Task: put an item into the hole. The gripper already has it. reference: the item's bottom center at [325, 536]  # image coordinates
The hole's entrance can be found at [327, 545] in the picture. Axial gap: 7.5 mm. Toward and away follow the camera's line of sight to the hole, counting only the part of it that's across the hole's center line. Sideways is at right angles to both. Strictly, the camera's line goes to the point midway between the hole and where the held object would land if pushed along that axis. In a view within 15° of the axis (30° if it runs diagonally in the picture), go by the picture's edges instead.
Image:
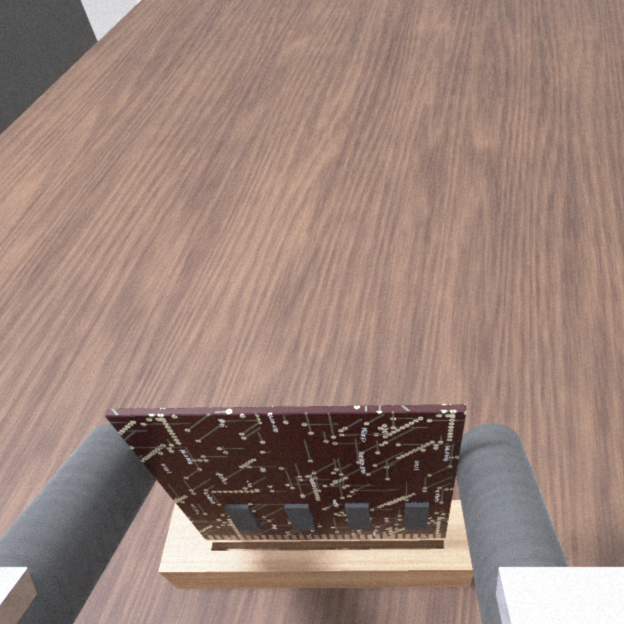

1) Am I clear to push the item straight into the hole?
Yes. It's lined up and straight, so push it straight in.
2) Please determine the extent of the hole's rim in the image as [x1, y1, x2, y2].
[211, 540, 443, 551]
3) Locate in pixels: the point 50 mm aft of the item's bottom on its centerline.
[297, 448]
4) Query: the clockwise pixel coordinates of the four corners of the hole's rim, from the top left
[213, 541], [442, 540], [443, 549], [211, 551]
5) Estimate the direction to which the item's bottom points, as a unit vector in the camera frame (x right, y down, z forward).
[0.02, 0.62, 0.78]
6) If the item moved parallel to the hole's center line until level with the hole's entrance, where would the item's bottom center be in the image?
[328, 546]
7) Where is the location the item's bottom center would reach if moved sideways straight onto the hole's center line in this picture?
[324, 536]
